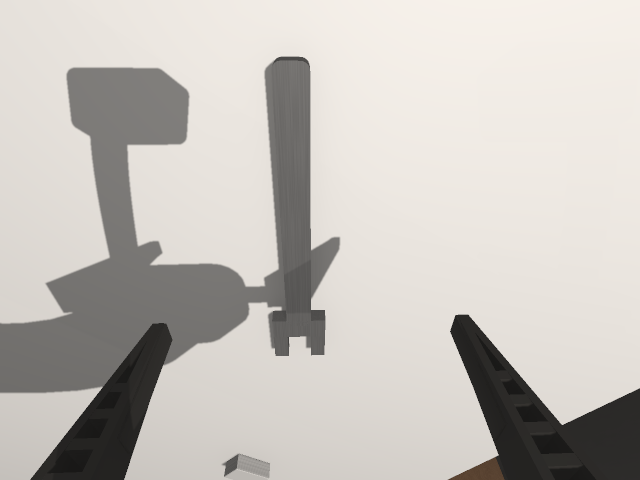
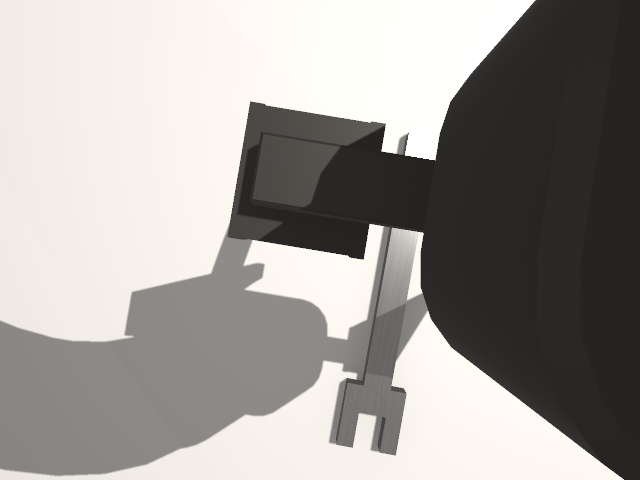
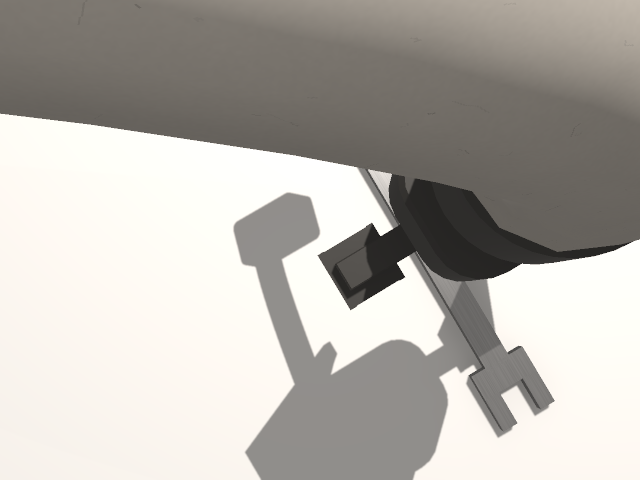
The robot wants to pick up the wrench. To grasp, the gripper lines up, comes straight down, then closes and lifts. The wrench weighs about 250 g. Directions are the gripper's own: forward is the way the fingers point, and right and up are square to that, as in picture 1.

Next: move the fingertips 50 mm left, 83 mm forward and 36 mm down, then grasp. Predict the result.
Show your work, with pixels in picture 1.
Open fingertips: (141, 260) and (304, 256)
Their height above the table: 5 mm
Way in: a finger hits the wrench at (305, 266).
Answer: A finger hits the wrench on the way in.
